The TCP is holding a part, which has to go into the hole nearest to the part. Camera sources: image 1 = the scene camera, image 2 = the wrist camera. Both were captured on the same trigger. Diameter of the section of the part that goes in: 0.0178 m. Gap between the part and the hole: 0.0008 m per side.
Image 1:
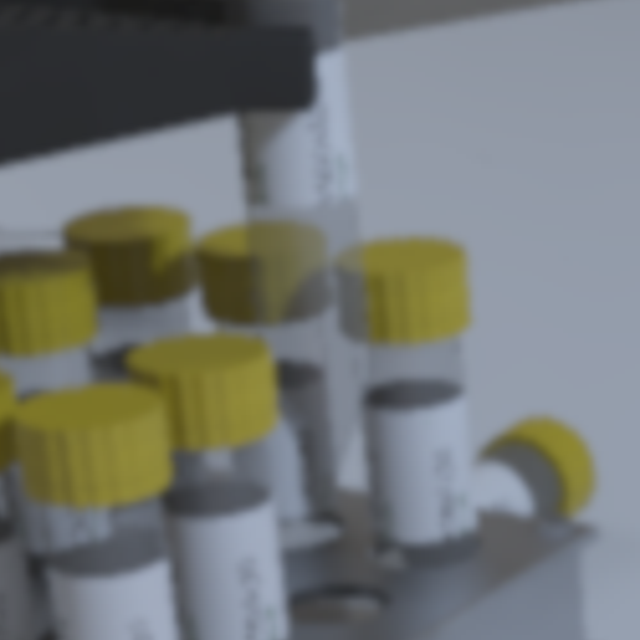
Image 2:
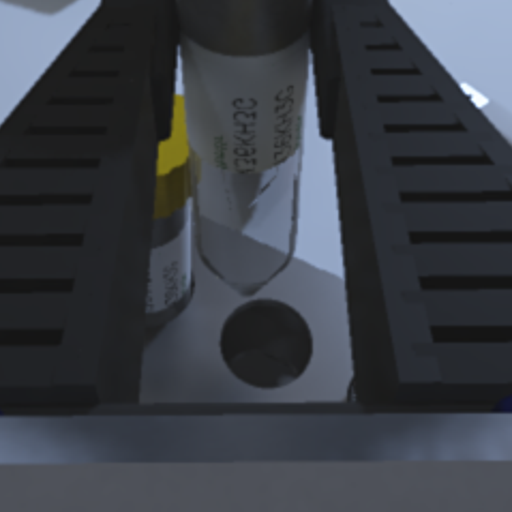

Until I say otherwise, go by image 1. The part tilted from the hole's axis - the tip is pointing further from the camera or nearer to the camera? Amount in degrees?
3 degrees nearer
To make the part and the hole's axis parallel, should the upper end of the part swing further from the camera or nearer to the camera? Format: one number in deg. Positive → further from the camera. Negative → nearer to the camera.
-3
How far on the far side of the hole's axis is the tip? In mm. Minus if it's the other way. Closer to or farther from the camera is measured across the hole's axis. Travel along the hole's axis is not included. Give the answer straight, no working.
4.9
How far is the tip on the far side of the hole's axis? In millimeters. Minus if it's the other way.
4.9
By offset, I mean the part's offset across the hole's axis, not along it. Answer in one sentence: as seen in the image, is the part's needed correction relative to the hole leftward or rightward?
Its needed correction is leftward.
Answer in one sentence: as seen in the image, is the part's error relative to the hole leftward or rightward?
Its error is rightward.
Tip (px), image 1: (326, 472)
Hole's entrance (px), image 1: (333, 604)
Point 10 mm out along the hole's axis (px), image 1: (327, 547)
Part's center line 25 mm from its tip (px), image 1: (312, 322)
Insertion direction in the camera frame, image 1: [0.04, 0.88, 0.48]
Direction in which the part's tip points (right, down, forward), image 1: [0.04, 0.90, 0.44]
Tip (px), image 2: (246, 286)
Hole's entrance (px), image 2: (266, 341)
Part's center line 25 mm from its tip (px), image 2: (246, 207)
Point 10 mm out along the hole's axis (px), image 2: (269, 317)
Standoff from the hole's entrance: 21.1 mm
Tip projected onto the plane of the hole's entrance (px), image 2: (242, 340)
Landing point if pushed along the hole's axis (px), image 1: (338, 593)
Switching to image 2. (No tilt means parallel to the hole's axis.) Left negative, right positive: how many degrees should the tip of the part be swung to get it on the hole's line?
-3°
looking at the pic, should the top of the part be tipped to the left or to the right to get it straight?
right
